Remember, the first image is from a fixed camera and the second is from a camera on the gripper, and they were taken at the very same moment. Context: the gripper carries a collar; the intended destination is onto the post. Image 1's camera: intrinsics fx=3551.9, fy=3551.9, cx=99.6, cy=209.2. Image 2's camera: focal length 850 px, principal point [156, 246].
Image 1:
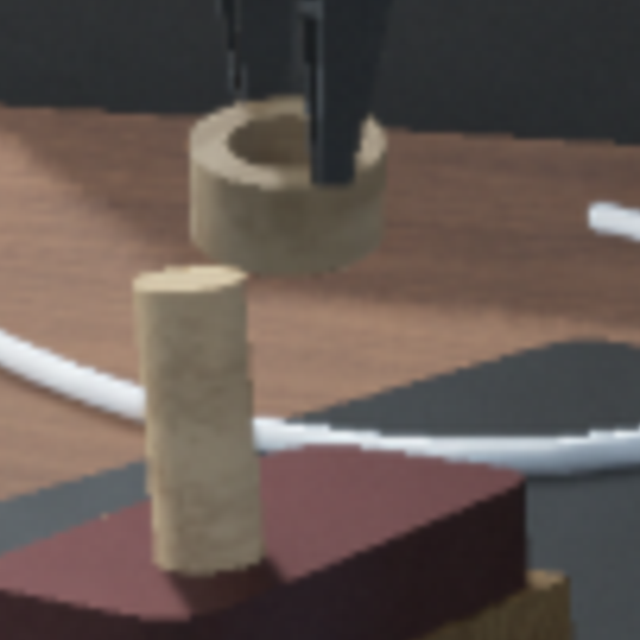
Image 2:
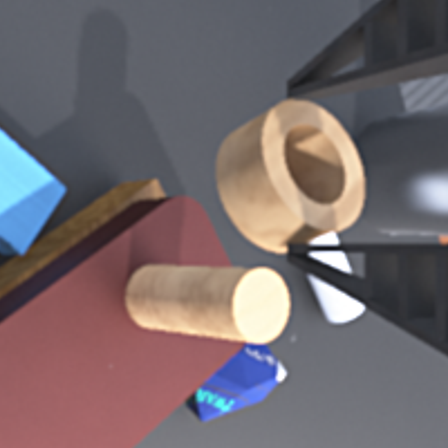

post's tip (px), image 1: [187, 279]
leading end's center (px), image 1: [287, 231]
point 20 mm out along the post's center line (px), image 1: [176, 143]
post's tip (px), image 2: [261, 305]
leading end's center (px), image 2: [266, 189]
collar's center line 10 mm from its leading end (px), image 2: [301, 171]
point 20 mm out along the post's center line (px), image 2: [330, 311]
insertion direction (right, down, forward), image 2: [-0.58, 0.00, 0.82]
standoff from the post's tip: 10.2 mm
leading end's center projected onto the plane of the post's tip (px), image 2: [233, 191]
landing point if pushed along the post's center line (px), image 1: [292, 303]

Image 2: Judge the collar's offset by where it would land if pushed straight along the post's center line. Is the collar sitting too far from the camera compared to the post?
No

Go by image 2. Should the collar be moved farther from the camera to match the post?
Yes

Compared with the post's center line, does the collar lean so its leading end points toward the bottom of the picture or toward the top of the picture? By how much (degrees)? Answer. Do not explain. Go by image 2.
down, 17 deg

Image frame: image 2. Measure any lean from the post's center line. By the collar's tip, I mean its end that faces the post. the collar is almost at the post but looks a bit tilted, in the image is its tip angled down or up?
its tip is angled down.

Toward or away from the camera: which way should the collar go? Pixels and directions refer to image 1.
Away from the camera

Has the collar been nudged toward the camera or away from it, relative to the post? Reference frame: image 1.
Toward it

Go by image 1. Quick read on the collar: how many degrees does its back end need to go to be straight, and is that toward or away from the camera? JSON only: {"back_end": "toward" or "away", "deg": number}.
{"back_end": "away", "deg": 17}
